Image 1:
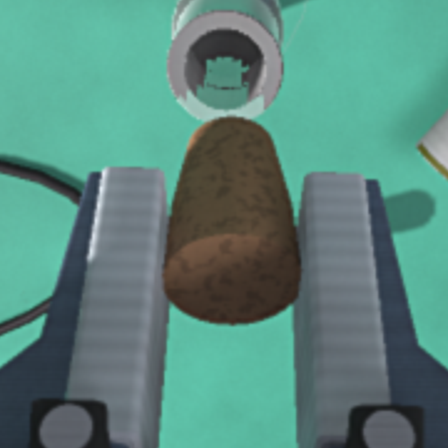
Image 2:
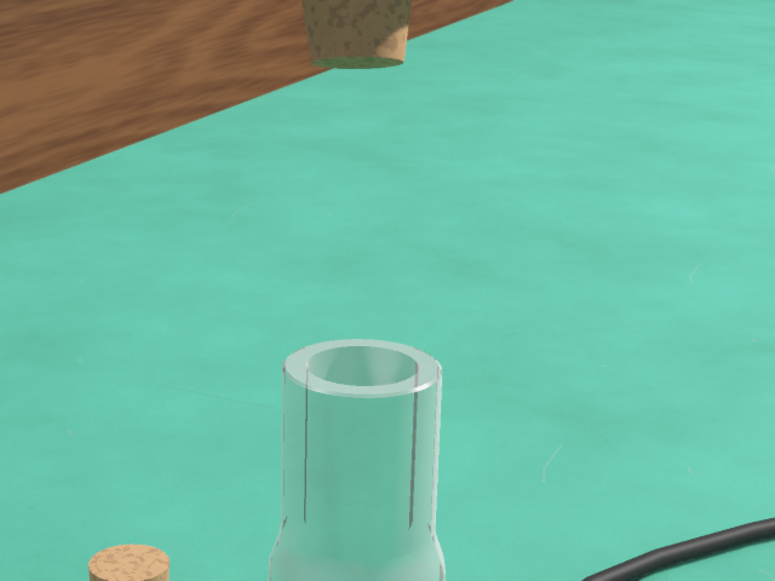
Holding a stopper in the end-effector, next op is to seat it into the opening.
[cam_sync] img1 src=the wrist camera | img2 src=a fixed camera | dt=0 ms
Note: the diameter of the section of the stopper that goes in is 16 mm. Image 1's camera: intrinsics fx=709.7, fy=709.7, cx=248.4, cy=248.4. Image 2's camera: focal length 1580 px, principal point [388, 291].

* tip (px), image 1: [231, 151]
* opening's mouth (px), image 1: [225, 70]
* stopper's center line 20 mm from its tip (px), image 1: [232, 255]
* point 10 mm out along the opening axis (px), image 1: [223, 85]
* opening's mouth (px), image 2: [362, 365]
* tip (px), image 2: [357, 63]
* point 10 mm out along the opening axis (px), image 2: [364, 299]
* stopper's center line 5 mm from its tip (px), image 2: [357, 26]
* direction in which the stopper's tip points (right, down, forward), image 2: [0.01, 1.00, 0.01]
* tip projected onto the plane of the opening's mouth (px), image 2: [350, 366]
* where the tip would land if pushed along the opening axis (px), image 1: [234, 68]
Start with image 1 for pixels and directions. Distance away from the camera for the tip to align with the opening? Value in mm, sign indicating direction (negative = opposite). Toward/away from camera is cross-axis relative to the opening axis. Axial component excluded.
+0.5
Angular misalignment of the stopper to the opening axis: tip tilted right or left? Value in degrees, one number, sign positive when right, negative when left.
-2
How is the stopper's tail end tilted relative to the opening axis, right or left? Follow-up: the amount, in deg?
right, 2°
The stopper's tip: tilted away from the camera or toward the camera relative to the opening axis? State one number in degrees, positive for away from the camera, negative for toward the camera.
-18
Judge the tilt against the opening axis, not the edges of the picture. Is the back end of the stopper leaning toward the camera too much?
No
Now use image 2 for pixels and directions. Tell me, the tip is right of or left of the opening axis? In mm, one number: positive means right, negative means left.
-1.7
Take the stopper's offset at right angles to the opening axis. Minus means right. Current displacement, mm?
1.7 mm
